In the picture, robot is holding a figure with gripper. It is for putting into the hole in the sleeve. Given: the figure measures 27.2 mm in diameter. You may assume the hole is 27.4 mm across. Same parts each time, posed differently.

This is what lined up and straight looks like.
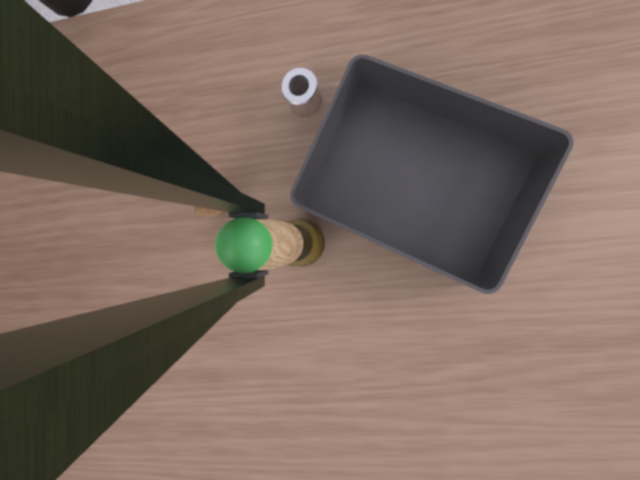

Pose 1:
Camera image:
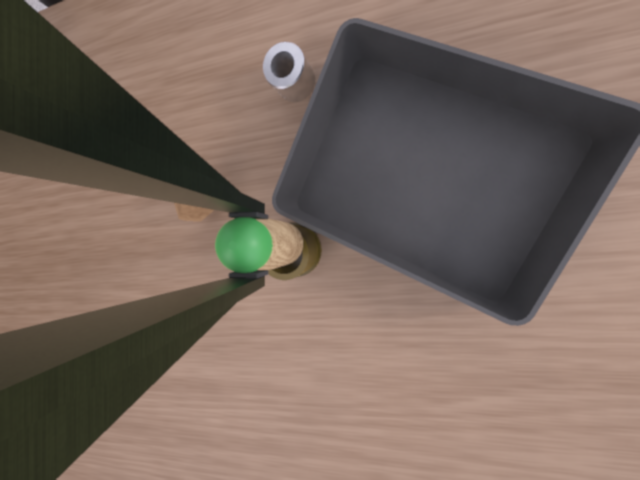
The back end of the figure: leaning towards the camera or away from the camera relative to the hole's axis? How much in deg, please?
towards, 8°
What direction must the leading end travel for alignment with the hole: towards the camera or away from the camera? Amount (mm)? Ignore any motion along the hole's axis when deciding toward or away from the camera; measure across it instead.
away, 3.2 mm
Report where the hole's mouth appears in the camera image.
[282, 253]

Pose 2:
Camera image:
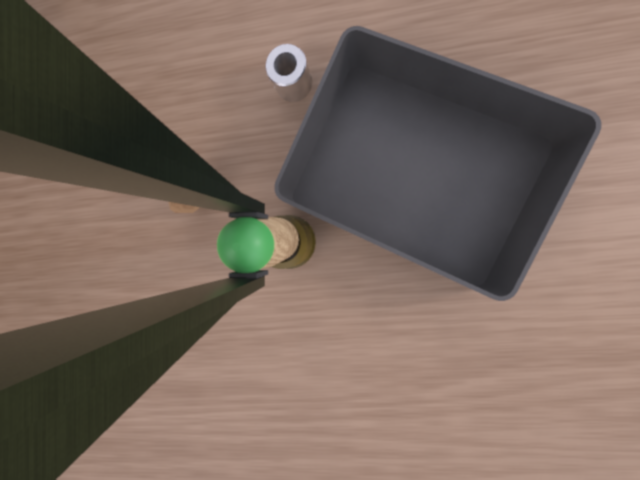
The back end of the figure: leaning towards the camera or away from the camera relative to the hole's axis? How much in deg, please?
towards, 4°
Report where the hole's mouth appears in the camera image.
[280, 242]

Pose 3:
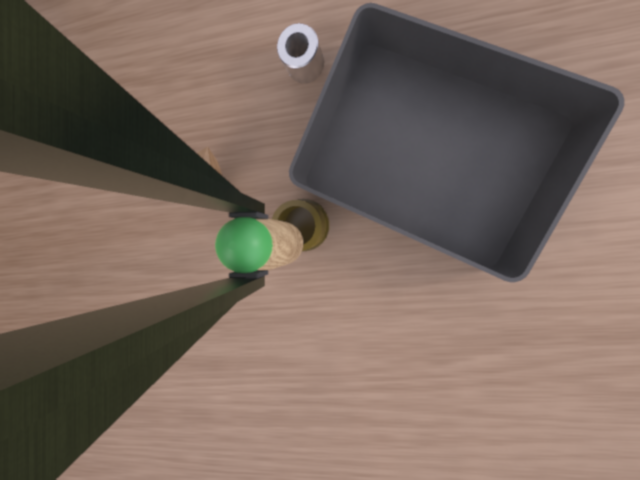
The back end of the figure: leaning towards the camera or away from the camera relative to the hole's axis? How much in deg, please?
towards, 3°
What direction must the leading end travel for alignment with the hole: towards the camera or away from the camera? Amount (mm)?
towards, 6.7 mm
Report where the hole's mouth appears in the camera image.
[295, 226]

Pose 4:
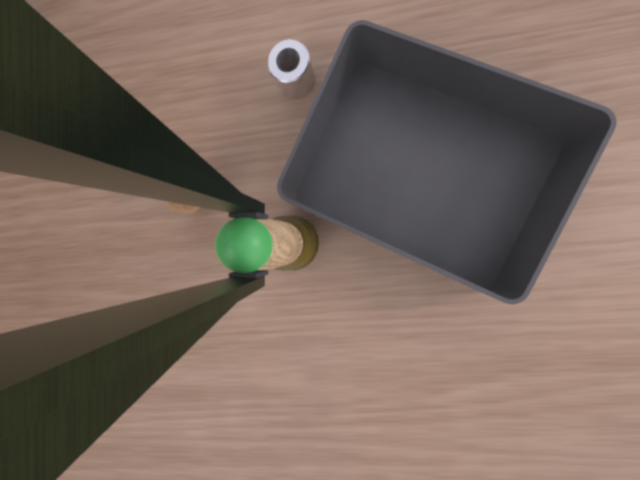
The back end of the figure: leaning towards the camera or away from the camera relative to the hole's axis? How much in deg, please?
0°
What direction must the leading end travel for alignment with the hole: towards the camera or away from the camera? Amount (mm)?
away, 0.1 mm
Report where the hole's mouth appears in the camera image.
[283, 243]

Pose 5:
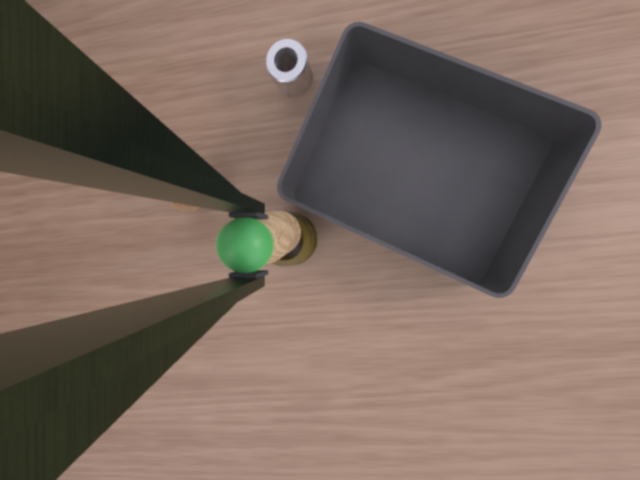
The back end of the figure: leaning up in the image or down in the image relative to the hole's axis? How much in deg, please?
down, 4°
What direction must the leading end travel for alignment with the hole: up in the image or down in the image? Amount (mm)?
down, 5.7 mm
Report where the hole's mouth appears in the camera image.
[283, 240]

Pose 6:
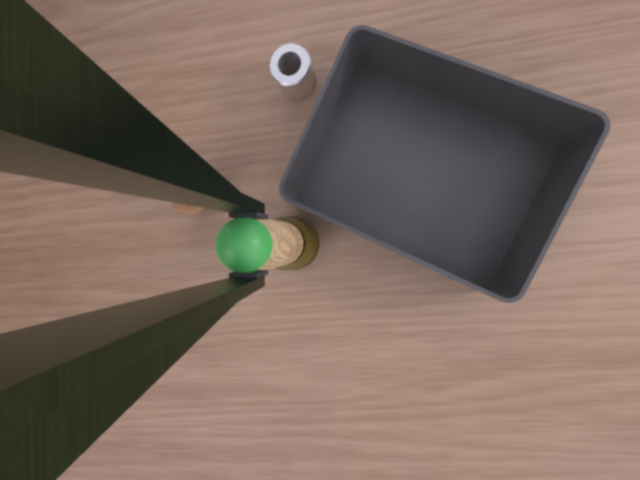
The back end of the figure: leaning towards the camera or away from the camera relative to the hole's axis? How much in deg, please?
0°
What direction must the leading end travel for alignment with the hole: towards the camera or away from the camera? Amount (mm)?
0.0 mm
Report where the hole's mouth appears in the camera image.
[284, 243]

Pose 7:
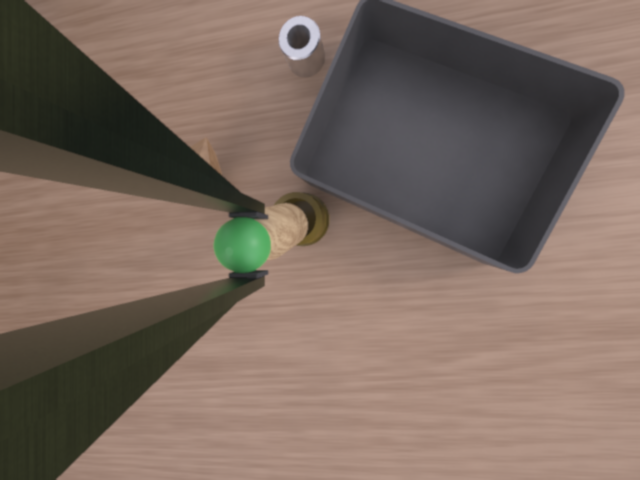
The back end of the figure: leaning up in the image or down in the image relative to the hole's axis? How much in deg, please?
down, 9°
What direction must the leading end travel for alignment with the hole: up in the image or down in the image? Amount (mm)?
up, 4.1 mm
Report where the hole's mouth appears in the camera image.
[295, 218]
